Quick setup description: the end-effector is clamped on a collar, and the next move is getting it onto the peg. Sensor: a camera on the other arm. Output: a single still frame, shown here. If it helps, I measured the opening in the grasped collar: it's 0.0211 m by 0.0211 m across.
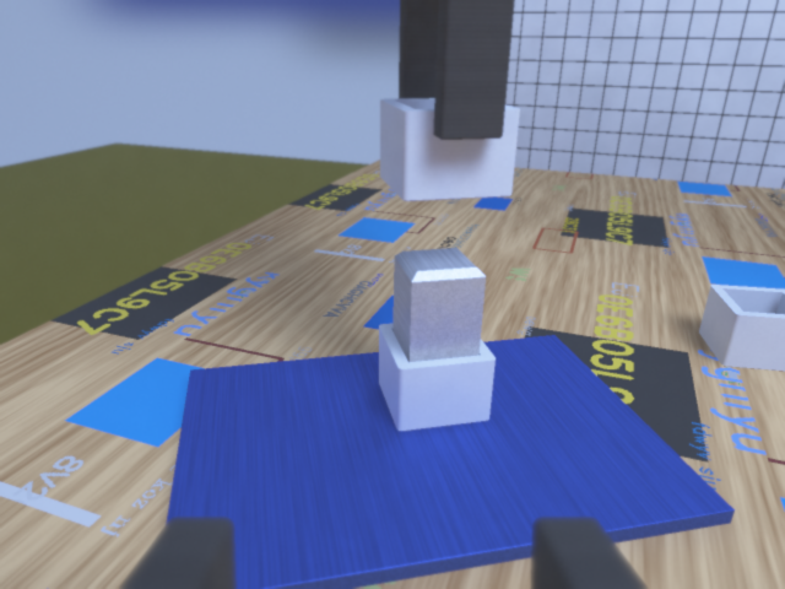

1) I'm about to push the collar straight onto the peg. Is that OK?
Yes. It's lined up and straight, so guide it straight on.
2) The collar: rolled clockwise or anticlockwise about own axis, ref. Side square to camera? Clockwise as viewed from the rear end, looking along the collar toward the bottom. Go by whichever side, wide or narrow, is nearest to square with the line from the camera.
Anticlockwise
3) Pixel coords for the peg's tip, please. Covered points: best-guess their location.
[438, 259]
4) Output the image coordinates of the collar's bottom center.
[441, 186]
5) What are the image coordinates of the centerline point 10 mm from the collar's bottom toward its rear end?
[443, 146]
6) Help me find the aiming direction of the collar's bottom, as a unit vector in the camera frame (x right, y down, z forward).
[-0.01, 0.91, 0.42]
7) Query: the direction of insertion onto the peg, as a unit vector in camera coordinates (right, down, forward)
[-0.01, 0.91, 0.42]
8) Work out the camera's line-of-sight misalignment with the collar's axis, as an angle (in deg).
77 deg
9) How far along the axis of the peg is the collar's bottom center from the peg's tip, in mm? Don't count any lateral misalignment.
20.2 mm
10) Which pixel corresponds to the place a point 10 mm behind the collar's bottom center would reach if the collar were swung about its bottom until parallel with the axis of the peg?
[443, 146]
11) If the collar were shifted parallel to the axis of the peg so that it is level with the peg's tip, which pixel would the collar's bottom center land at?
[438, 259]
